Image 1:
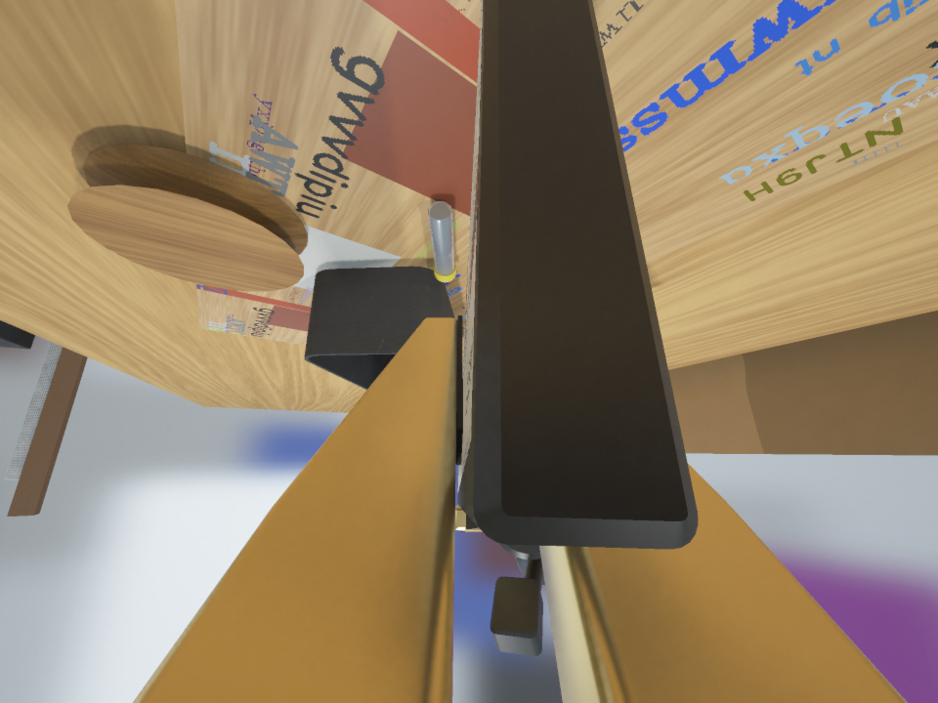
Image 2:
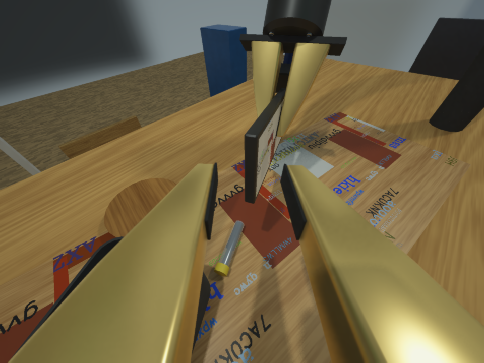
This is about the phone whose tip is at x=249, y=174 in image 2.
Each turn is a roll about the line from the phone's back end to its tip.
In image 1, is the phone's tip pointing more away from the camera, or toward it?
Away

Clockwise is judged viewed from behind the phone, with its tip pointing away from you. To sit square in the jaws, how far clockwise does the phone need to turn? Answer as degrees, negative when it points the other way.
-2

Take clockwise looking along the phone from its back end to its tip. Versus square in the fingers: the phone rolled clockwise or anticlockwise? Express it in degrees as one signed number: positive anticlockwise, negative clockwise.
-2
